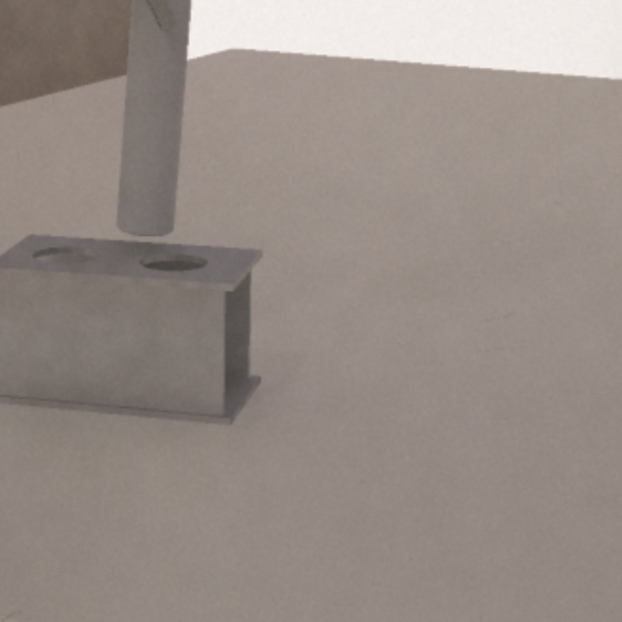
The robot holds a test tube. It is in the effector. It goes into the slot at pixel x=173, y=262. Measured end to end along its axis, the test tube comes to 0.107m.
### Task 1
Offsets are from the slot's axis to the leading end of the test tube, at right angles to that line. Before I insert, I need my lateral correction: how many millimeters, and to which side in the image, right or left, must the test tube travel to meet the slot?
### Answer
10.4 mm, right

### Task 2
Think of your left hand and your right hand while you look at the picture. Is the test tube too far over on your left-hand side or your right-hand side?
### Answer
It's too far over on the left-hand side.

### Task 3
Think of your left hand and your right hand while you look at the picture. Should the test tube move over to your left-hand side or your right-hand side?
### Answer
It should move over to the right-hand side.

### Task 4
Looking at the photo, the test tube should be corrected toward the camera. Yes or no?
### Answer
Yes

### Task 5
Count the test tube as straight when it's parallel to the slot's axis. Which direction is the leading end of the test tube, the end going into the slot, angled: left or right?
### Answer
left
